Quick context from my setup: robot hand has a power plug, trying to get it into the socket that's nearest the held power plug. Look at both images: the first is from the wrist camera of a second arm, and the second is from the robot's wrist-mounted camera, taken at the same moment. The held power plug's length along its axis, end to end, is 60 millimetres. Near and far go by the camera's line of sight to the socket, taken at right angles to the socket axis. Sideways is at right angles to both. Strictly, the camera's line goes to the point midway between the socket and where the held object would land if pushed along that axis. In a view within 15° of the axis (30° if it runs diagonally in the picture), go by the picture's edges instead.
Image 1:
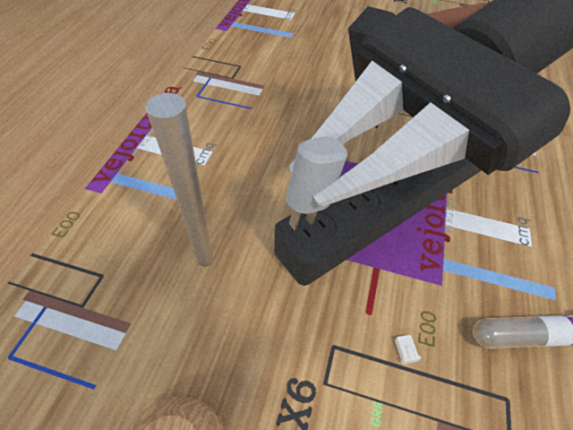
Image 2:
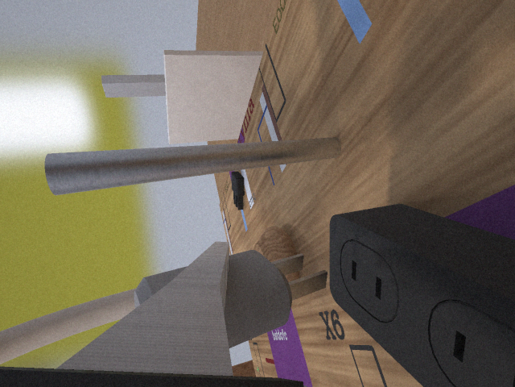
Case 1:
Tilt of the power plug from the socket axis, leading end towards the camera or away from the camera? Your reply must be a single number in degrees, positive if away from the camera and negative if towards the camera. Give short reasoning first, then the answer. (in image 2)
If it were straight, the power plug would be seen about 65° from end-on
It's seen about 53° from end-on
Its tail end leans 65 - 53 = 12° towards the camera, so its leading end points away from the camera
Final answer: 12
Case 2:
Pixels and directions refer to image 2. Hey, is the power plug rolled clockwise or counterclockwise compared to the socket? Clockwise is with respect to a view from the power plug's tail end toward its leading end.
Clockwise
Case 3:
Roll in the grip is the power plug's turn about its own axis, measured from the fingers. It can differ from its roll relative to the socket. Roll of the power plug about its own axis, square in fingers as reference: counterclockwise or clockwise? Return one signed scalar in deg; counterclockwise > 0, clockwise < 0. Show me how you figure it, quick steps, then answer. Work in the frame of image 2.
Across its leading end, its midline runs from (312, 277) to (314, 261)
Square in the fingers, that would run from (312, 277) to (314, 261)
So it's rolled about 0°
Final answer: 0
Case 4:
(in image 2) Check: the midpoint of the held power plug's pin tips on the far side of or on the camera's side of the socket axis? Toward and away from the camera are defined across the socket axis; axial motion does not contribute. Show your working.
Image 2: leading end at (313, 269), socket at (365, 278)
Image 1: leading end at (300, 224), socket at (314, 228)
Let g be the gap along the axis, d the offset away from image 2's camera, and s the offset downward in image 2
s ≈ -7.1 mm
In image 2 it looks 16.1 mm out along the axis: 0.84 g + 0.55 d + 0.02 s = 16.1
In image 1 it looks 1.1 mm out along the axis: 0.58 g - 0.8 d - 0.15 s = 1.1
Solving: g = 13.1 mm, d = 9.5 mm
Final answer: Far side
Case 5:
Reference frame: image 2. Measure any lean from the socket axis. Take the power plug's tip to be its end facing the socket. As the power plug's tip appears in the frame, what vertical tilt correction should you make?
Tip tilted down
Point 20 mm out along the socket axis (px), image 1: (317, 210)
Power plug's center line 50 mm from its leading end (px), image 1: (320, 160)
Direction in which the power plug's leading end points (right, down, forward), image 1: [-0.18, 0.71, 0.68]
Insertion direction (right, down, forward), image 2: [0.94, -0.13, 0.30]
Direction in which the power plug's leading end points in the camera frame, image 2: [0.86, -0.13, 0.50]
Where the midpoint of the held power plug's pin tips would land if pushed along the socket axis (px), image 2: (344, 262)
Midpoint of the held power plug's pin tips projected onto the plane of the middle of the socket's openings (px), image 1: (299, 236)
